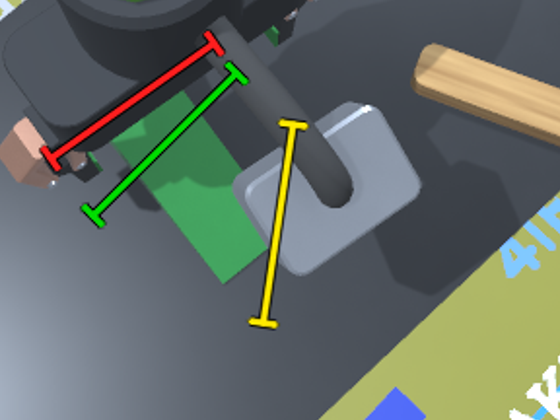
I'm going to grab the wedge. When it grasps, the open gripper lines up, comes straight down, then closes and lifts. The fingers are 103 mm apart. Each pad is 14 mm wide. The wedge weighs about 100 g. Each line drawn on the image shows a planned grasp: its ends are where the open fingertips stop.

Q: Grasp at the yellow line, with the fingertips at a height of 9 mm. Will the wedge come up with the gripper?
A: No.
